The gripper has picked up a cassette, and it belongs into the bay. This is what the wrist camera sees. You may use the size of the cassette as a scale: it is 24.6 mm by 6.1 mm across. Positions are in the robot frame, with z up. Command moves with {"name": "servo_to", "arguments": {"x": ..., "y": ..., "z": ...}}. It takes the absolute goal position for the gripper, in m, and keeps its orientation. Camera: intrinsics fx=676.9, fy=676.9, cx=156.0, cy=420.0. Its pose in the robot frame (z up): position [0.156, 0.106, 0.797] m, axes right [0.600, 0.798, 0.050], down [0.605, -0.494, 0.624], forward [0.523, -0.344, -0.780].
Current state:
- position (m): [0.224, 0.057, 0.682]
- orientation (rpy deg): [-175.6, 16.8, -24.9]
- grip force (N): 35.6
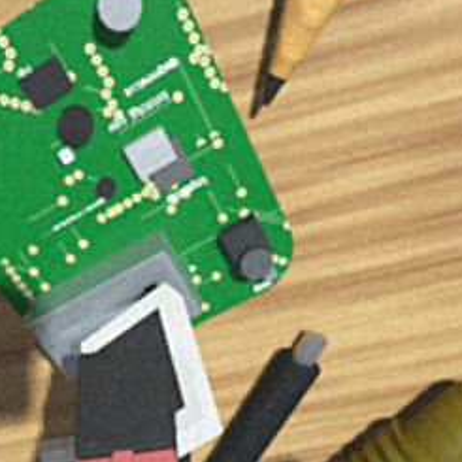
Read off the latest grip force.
35.6 N
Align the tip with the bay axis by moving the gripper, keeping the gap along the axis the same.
{"name": "servo_to", "arguments": {"x": 0.223, "y": 0.053, "z": 0.682}}
